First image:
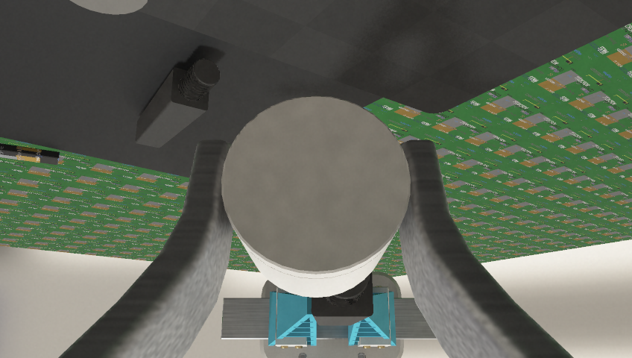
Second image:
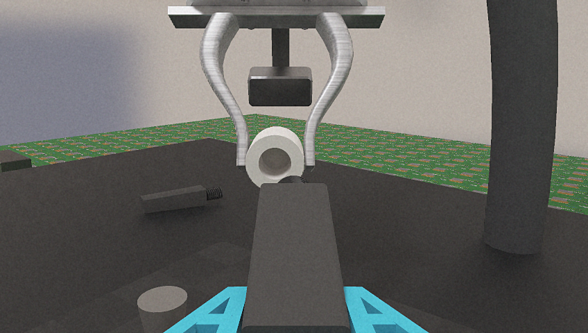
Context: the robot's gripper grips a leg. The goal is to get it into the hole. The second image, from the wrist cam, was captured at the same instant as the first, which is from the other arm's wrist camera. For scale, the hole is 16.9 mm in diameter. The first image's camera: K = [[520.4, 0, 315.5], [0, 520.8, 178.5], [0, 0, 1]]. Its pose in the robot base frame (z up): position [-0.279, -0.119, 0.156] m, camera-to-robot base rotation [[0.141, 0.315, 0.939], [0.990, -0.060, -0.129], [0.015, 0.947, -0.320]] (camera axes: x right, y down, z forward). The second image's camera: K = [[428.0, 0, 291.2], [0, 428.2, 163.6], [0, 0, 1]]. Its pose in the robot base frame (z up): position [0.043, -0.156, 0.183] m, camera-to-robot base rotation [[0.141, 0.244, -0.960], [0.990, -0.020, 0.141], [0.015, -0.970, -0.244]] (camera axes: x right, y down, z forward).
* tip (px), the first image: x=345, y=274
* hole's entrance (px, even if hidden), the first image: x=315, y=224
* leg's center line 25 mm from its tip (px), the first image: x=341, y=285
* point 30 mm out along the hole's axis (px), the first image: x=315, y=253
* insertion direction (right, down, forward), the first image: [0.00, -0.34, -0.94]
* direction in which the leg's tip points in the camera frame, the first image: [0.00, -0.34, -0.94]
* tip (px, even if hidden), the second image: x=293, y=194
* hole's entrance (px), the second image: x=274, y=163
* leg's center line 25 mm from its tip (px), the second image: x=293, y=216
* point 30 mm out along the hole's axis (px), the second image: x=272, y=178
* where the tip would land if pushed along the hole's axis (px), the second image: x=292, y=161
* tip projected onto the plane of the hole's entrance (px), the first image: x=359, y=229
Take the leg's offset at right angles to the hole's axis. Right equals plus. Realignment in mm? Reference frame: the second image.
-9.3 mm
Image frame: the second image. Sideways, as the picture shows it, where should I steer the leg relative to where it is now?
Further left
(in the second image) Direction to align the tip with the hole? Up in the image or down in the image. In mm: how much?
1.0 mm down
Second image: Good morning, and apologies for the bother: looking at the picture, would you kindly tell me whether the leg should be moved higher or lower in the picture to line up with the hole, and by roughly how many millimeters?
Lower, by 1.0 mm
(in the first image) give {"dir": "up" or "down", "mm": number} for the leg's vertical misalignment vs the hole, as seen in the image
{"dir": "down", "mm": 1.0}
